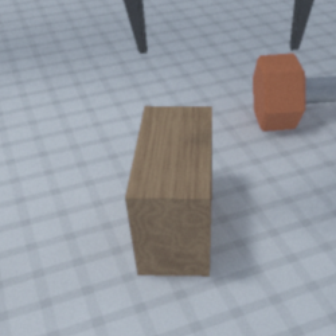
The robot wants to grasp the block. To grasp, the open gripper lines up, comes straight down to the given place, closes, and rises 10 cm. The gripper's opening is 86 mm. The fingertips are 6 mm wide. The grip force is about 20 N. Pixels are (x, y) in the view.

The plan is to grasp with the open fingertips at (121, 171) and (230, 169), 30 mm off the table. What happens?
It's held firmly, and lifts cleanly.
